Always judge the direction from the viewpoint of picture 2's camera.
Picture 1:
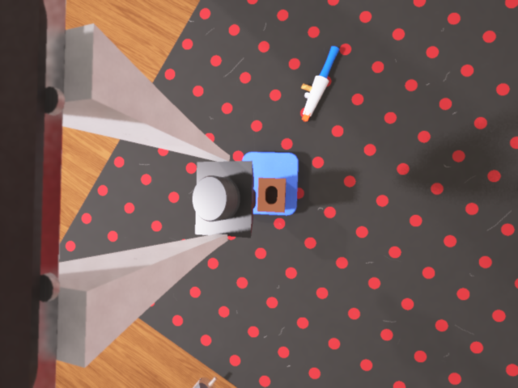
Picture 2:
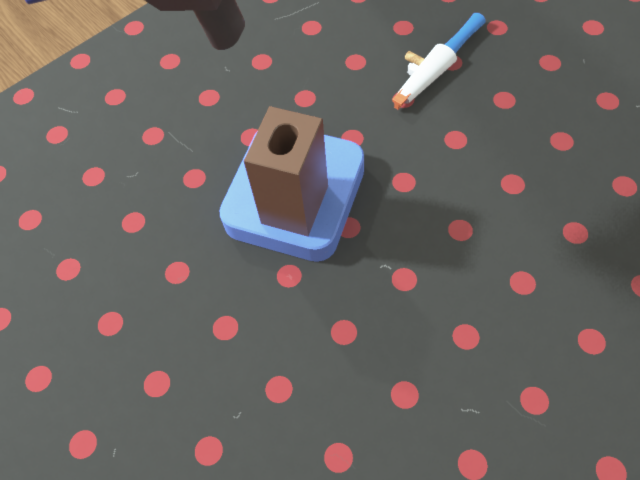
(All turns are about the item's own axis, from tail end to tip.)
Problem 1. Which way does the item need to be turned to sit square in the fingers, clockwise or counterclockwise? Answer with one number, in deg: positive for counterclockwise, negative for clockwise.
0.0
